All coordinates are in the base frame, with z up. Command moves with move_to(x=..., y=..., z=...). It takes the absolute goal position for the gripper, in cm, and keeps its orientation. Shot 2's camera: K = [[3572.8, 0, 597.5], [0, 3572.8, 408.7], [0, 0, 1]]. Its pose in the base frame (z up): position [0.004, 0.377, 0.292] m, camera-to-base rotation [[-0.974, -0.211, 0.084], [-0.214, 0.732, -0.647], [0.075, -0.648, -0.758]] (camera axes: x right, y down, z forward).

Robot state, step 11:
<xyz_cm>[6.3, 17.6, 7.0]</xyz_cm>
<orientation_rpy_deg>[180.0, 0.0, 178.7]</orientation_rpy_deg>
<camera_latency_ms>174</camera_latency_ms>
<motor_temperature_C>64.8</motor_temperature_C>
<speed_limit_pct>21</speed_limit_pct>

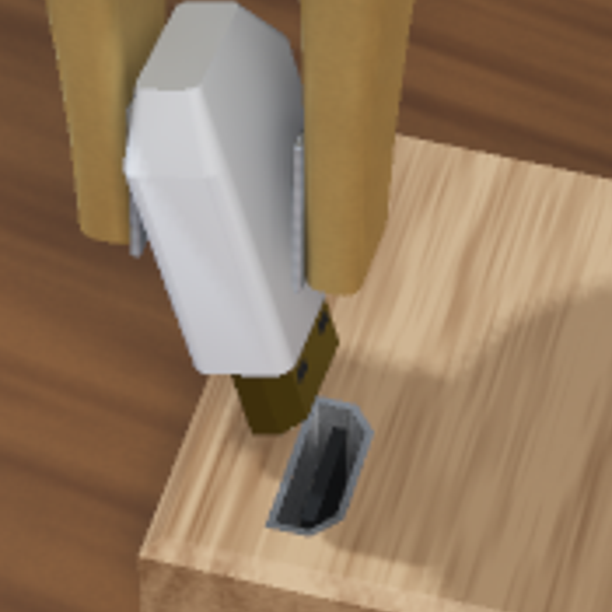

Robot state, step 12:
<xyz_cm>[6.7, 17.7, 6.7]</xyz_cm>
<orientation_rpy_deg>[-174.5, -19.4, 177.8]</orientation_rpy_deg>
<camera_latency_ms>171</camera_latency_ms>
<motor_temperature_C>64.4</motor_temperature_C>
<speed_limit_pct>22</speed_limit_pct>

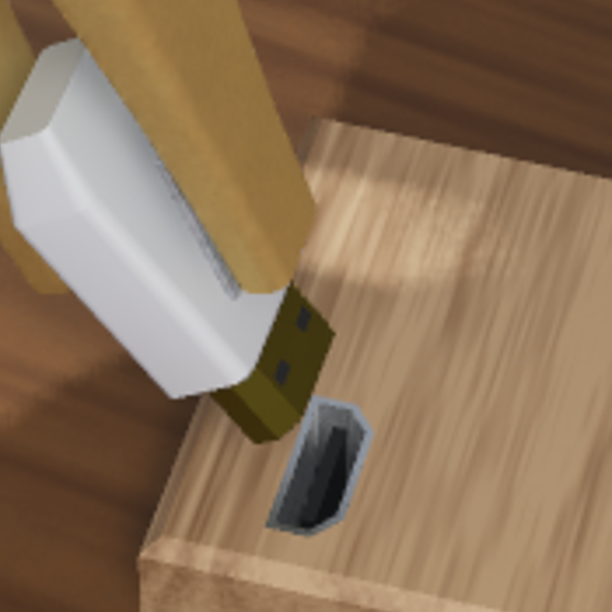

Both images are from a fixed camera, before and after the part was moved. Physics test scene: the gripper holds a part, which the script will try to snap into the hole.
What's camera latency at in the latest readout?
171 ms
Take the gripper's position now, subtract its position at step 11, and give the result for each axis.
[0.4, 0.1, -0.3]
